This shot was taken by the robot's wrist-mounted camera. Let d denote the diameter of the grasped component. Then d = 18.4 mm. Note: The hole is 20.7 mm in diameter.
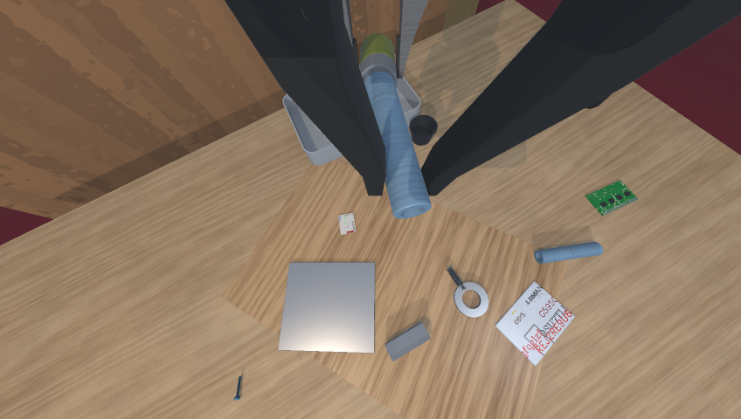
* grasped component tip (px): [378, 85]
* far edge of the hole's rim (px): [378, 99]
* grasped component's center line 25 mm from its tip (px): [387, 119]
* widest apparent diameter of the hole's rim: 34 px
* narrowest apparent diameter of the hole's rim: 32 px
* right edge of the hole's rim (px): [394, 83]
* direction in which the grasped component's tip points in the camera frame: [-0.19, -0.92, 0.34]
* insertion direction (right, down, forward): [0.00, -0.84, 0.54]
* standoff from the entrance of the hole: 9.3 mm
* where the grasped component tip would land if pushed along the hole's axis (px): [378, 77]
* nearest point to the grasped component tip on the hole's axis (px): [378, 92]
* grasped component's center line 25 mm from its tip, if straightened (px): [379, 112]
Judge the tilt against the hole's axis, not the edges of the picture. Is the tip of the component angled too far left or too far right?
Too far left
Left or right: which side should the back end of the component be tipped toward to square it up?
Left
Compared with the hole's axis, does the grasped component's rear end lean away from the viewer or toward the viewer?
away
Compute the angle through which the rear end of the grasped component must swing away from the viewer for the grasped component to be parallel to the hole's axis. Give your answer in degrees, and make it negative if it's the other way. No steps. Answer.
-13
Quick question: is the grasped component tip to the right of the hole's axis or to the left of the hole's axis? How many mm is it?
0.1 mm right
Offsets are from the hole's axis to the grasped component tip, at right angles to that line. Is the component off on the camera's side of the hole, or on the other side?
the camera's side
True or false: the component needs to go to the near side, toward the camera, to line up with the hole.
False
